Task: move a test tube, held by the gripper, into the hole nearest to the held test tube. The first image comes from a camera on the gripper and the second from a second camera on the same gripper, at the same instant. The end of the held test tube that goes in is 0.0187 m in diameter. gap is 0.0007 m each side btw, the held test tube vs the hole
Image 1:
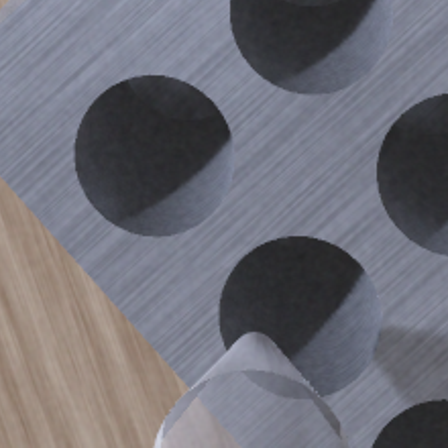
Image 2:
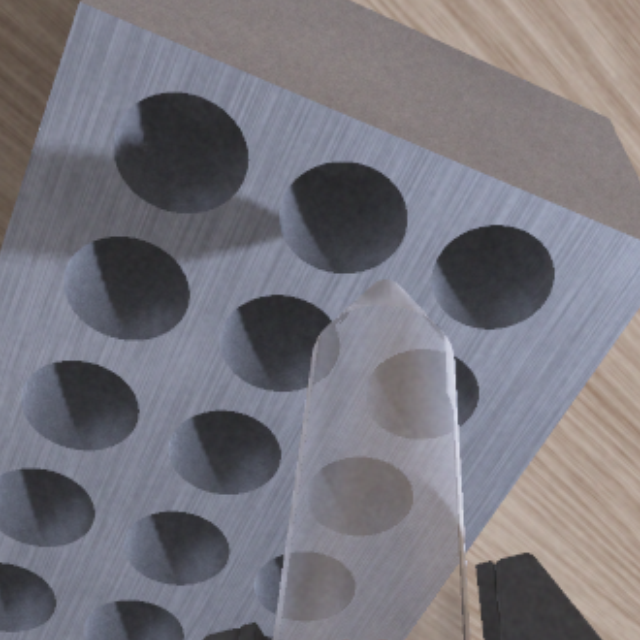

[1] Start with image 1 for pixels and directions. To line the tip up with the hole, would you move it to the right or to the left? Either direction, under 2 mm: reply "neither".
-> right
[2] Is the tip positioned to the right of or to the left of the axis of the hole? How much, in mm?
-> 5 mm left
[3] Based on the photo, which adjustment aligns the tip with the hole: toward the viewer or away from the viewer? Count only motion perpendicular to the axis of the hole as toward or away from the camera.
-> away
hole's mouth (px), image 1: [299, 317]
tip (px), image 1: [255, 353]
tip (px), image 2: [386, 292]
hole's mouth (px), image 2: [343, 219]
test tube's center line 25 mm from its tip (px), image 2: [381, 404]
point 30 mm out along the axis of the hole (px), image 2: [337, 330]
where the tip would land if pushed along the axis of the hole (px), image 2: [384, 237]
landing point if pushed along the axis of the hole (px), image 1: [261, 271]
